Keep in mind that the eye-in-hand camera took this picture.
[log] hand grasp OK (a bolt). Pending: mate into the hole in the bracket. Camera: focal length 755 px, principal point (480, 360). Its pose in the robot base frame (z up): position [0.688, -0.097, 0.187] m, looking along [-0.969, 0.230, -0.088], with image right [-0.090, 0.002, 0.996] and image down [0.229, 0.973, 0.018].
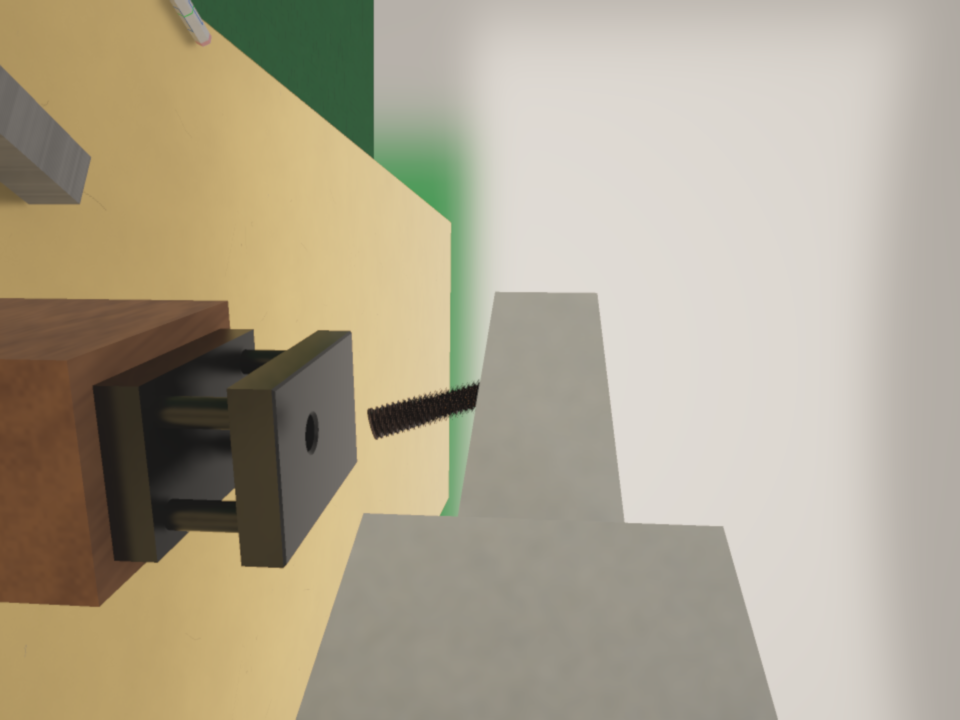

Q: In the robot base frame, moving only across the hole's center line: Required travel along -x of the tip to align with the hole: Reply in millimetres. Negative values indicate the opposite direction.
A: -6.7
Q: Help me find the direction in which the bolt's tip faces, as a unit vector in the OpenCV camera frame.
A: [-0.96, 0.26, -0.02]
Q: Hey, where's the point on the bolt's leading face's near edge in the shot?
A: (369, 423)
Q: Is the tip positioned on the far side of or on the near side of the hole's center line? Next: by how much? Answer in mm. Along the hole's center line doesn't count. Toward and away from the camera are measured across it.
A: far side, 6.5 mm
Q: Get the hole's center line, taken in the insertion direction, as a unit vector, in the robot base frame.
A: [0.00, 0.00, -1.00]
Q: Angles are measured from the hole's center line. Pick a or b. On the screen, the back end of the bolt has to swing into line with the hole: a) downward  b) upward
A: a
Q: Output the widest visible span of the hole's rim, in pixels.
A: 37 px
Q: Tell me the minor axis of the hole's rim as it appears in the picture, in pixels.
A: 11 px
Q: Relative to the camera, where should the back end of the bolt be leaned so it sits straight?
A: Toward the camera
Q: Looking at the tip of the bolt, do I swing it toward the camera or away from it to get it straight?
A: Away
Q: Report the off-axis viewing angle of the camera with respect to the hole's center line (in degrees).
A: 73°
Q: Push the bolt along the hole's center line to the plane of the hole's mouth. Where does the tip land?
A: (323, 423)
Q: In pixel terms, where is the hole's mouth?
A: (312, 433)
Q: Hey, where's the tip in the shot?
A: (371, 424)
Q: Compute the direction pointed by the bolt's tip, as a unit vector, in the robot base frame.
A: [0.17, 0.25, -0.95]
